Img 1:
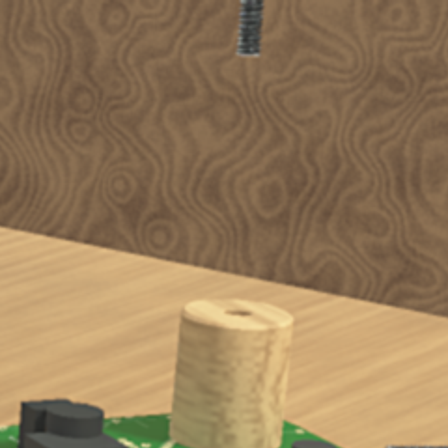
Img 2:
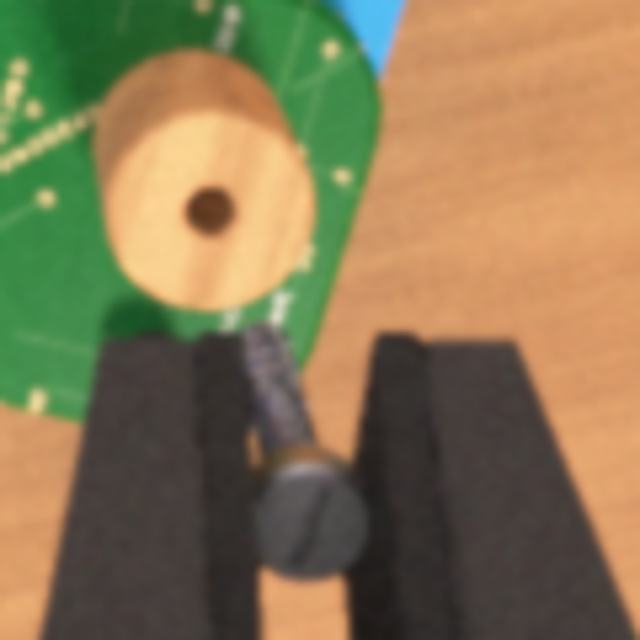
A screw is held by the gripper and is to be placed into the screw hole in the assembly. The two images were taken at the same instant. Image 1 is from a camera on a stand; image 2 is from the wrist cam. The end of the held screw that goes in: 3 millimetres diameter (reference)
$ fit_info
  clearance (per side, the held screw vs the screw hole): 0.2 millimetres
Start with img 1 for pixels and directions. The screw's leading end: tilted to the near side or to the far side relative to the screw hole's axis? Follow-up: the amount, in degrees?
0.5 degrees to the far side

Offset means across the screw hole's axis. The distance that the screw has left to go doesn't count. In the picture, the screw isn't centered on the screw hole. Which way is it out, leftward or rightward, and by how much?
Leftward, 1.7 mm

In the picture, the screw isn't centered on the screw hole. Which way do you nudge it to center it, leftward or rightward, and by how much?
Rightward, 1.7 mm

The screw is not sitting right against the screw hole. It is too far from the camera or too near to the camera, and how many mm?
Too far from the camera, by 1.3 mm.

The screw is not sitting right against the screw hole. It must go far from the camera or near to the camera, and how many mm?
Near to the camera, by 1.3 mm.
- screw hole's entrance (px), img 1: [237, 312]
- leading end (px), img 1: [248, 55]
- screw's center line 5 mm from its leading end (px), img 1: [251, 13]
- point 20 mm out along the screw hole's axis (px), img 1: [253, 149]
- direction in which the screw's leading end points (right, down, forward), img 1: [-0.02, 0.95, 0.32]
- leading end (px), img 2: [261, 345]
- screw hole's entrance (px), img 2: [210, 211]
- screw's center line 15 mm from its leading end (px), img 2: [289, 451]
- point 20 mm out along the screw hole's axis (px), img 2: [242, 314]
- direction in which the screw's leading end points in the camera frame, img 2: [0.00, -0.24, 0.97]
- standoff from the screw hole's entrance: 30.9 mm
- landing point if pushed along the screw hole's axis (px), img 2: [208, 179]
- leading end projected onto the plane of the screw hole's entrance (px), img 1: [223, 308]

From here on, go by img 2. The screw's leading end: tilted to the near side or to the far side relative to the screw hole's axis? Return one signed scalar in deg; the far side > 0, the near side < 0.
1.1
